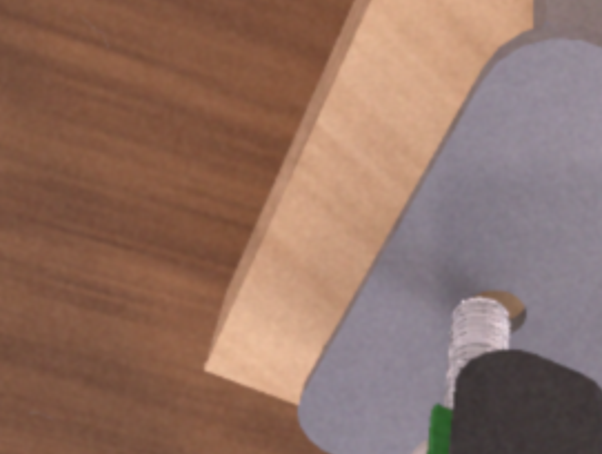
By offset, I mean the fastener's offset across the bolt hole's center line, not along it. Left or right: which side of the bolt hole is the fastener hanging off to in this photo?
left
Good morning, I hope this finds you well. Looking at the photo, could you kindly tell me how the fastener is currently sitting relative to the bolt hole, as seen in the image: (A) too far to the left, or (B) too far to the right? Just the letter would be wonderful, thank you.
A
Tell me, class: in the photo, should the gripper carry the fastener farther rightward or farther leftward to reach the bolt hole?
It should carry it farther rightward.
